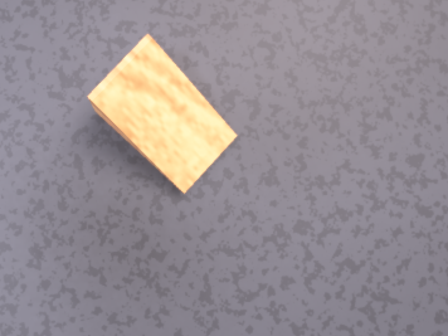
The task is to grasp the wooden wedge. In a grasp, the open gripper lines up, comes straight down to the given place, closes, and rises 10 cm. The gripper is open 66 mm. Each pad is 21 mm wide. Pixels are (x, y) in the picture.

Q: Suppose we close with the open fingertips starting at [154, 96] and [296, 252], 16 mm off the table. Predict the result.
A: A finger hits the wooden wedge on the way in.
